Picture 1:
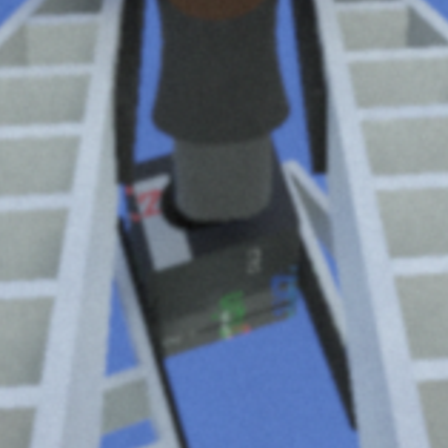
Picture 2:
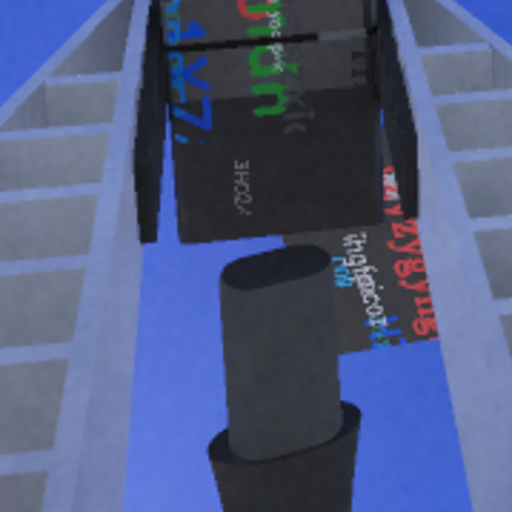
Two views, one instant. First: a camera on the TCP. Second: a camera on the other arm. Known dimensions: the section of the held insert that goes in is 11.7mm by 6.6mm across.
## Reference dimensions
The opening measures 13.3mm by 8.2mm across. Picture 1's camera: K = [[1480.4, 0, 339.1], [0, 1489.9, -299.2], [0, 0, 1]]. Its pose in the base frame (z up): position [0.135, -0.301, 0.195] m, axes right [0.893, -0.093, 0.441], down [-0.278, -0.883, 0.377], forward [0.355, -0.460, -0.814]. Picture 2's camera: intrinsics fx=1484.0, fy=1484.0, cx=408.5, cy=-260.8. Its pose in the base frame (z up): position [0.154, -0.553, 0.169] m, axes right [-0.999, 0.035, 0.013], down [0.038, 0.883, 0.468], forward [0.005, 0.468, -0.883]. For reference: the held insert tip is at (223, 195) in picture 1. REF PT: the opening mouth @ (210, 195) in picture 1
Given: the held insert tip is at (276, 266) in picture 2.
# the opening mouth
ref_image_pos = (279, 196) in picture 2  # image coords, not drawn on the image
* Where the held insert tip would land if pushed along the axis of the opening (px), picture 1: (223, 218)
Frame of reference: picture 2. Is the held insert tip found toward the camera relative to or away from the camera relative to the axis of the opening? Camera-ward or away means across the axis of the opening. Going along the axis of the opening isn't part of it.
Toward
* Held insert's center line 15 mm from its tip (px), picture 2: (283, 400)
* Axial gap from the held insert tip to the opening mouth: 5.6 mm
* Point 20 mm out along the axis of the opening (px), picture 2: (290, 373)
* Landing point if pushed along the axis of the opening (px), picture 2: (273, 215)
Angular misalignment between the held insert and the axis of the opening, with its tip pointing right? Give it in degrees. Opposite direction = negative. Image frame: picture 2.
0
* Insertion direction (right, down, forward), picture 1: [-0.04, 0.74, 0.67]
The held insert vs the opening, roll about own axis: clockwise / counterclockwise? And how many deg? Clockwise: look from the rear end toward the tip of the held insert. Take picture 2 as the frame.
15° clockwise
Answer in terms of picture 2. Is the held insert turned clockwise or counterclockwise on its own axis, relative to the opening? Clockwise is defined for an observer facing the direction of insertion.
Clockwise
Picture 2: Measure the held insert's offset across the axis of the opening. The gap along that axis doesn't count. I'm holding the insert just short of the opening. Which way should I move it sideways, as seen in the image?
Right.
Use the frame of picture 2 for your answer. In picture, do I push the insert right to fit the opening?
Yes
